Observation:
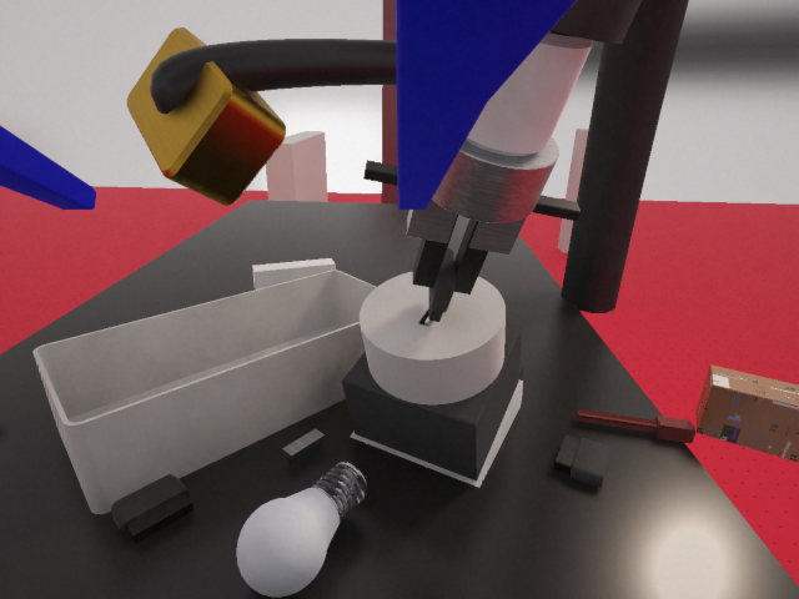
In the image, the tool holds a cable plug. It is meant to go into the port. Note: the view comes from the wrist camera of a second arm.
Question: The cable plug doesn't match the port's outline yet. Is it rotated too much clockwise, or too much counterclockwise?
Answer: It's rotated too much counterclockwise.
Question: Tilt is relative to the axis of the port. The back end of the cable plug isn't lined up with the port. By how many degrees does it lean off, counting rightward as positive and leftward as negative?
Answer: +17°
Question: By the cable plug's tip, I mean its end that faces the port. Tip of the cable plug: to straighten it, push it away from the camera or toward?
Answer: Toward
